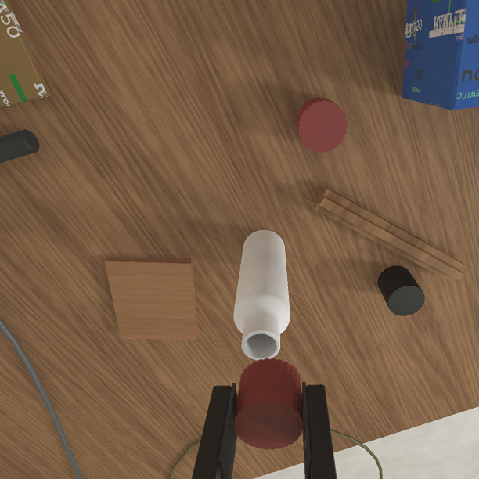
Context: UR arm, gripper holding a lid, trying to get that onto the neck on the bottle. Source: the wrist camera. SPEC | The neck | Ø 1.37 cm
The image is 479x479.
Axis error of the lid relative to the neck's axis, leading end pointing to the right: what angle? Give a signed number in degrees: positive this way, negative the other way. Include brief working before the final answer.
Leading end at (270, 382)
10 mm back along its center line: (269, 405)
If it were straight, that would be at (270, 406)
The difference has a component of 1.2 px to the left
At about 3.25 px/mm, that's 1.2 / 3.25 = 0.4 mm
Its rear end leans asin(0.4 / 10) = 2° that way, so its leading end points to the right
=> 2
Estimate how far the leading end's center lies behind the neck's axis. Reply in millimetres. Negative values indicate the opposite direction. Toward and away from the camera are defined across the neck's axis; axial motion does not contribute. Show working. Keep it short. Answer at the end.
Leading end at (270, 382), neck at (260, 346)
Gap along the axis ≈ 11.7 mm
Pushed straight on, it lands at (270, 358)
Its miss has a component of 11.6 px away from the viewer
Scale that way ≈ 2.17 px/mm
Offset = 11.6 / 2.17 = 5.3 mm
=> 5.3
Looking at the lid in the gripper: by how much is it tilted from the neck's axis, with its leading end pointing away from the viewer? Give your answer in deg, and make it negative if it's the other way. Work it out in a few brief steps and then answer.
If it were straight, the lid would be seen about 45° from end-on
It's seen about 43° from end-on
Its rear end leans 45 - 43 = 2° toward the viewer, so its leading end points away from the viewer
=> 2
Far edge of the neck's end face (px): (260, 361)
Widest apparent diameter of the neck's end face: 39 px
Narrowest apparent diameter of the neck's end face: 30 px
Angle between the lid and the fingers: 0°
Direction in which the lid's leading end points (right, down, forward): [0.02, -0.45, 0.89]
